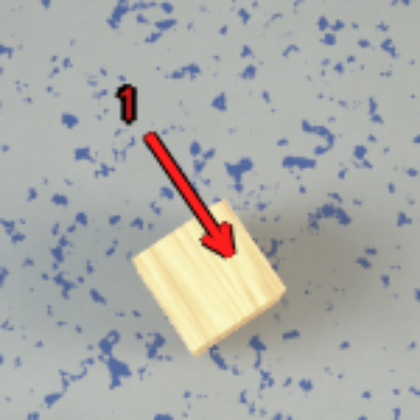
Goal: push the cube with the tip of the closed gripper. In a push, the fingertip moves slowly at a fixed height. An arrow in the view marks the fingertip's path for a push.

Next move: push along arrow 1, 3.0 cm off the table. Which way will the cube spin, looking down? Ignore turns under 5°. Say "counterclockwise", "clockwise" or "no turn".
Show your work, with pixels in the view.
The push goes from [150, 137] to [228, 251].
In the view, it goes mostly down.
The center of mass is at [209, 281]. Projected to the push's height, it's at [209, 276].
The push's line passes right of the center of mass.
Pushing down, right of the center of mass, turns it clockwise.
Answer: clockwise
